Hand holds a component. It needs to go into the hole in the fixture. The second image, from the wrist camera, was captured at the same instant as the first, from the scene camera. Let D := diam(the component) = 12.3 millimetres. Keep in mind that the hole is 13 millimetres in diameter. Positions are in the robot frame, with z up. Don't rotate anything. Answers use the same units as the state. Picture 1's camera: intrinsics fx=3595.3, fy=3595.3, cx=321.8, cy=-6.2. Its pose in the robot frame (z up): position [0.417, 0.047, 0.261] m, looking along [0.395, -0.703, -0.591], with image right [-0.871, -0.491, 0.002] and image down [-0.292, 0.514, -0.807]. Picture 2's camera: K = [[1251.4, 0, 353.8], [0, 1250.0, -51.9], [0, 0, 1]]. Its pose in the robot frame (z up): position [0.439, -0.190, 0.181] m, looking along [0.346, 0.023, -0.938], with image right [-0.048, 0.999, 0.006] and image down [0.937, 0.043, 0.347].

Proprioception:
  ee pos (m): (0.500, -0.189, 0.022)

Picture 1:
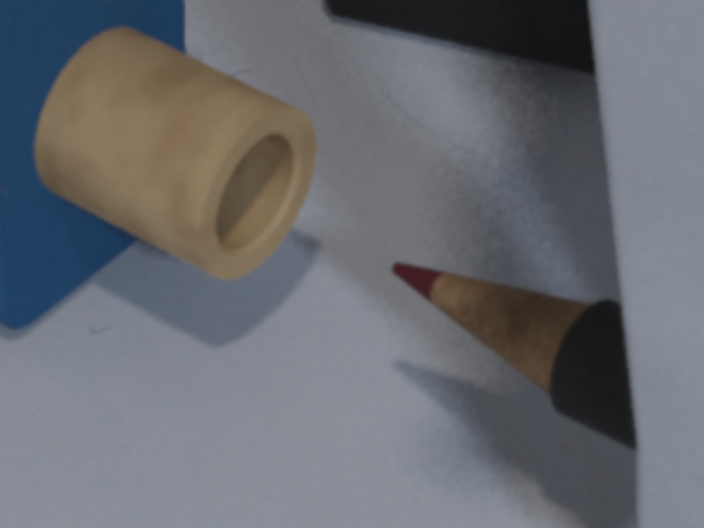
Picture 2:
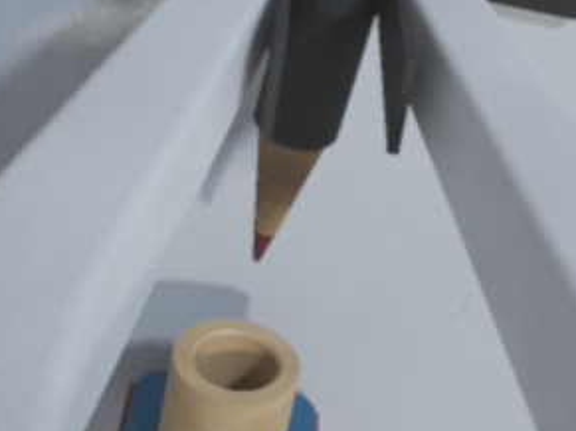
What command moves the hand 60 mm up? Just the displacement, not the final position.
(0.000, 0.000, 0.060)
